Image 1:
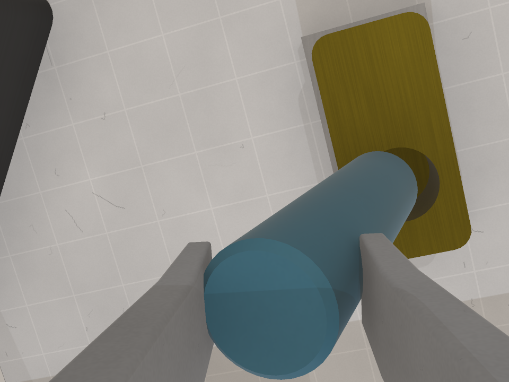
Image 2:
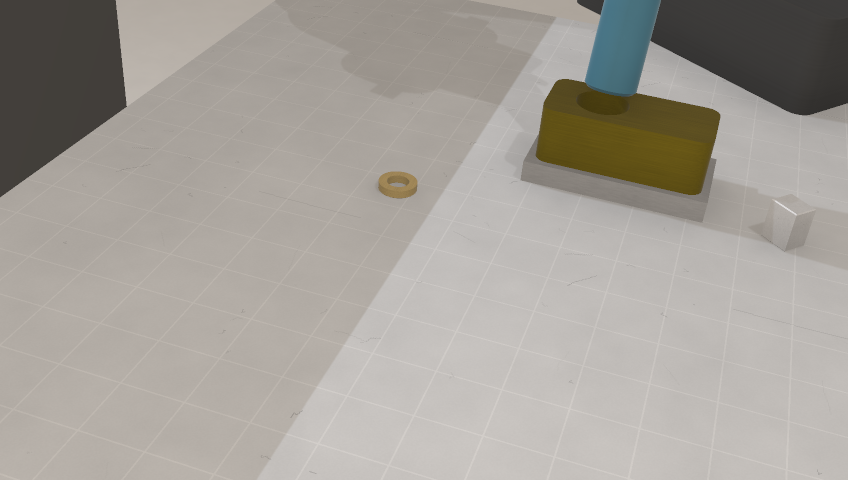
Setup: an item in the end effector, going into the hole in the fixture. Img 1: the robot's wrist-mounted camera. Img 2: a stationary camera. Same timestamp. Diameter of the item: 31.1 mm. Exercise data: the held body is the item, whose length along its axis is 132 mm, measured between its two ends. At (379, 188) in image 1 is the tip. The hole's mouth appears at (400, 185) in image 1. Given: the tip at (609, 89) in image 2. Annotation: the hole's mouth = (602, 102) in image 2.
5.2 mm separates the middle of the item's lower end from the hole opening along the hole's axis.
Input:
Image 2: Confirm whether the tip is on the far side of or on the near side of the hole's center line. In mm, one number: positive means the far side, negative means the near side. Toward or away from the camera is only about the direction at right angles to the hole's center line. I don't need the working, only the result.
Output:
8.5

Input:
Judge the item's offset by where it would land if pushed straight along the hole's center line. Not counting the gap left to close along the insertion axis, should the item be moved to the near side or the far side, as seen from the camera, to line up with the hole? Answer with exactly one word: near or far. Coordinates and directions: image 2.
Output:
near

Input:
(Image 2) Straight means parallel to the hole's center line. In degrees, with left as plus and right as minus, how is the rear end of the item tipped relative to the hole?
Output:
-3°

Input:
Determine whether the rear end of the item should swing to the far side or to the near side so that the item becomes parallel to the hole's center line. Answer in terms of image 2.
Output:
near side

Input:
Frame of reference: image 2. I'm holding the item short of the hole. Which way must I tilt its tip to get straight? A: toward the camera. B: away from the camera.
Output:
B
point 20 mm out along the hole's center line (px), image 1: (404, 194)
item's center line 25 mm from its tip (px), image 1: (366, 201)
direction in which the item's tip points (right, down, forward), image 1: [0.38, -0.20, 0.90]
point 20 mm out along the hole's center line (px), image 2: (608, 71)
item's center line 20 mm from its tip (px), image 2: (618, 56)
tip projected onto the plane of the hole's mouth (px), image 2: (608, 97)
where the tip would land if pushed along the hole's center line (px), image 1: (378, 185)

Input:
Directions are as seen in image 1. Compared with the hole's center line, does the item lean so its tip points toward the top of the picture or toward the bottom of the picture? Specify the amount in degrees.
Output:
1° up
